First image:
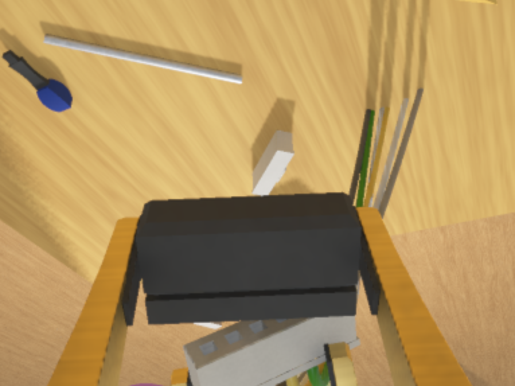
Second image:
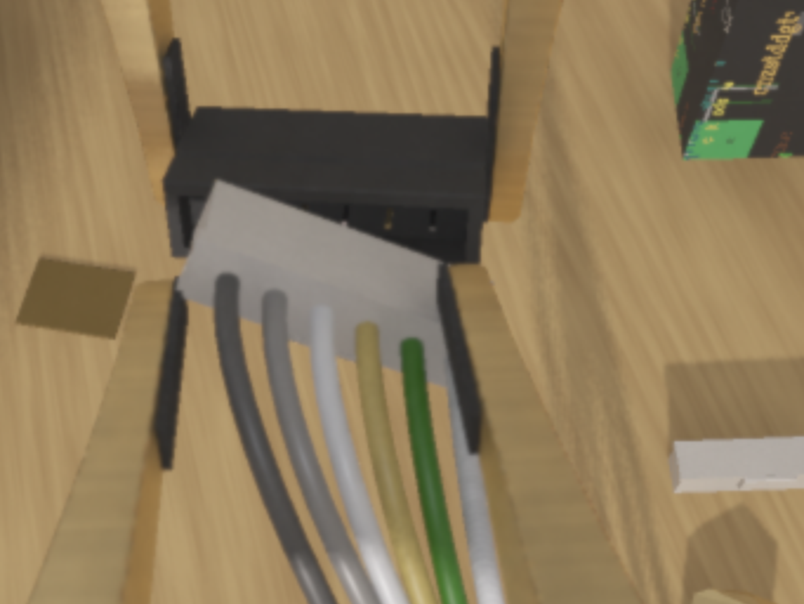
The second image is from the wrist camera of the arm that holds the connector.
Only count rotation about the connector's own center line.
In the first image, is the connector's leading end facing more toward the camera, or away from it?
toward
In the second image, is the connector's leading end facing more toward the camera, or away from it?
away
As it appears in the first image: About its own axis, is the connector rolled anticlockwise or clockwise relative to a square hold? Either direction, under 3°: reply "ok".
anticlockwise
